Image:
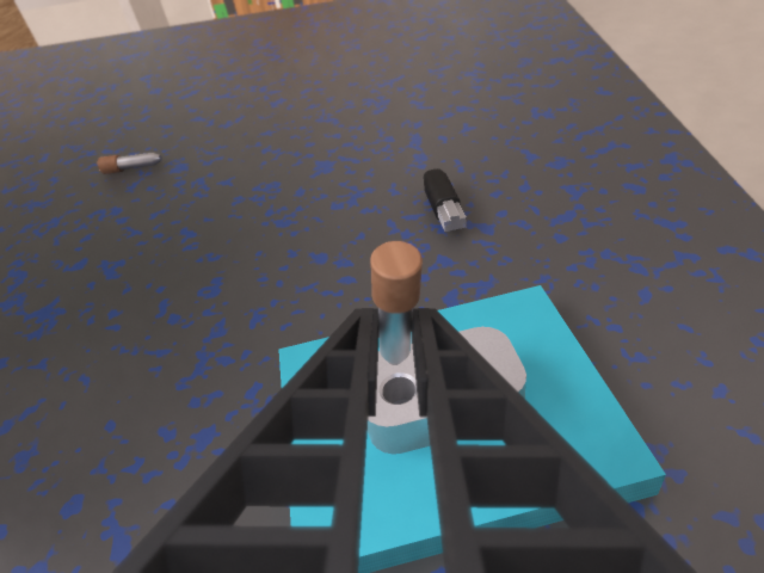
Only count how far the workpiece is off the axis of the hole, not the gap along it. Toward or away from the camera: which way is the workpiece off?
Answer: Toward the camera
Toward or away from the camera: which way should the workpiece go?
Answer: Away from the camera
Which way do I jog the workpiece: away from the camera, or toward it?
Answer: away
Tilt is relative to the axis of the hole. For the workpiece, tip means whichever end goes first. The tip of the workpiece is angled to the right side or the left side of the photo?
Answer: It is angled to the left side.
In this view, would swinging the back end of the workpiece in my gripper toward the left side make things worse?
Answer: No
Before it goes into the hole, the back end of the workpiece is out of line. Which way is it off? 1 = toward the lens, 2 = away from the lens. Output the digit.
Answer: 1
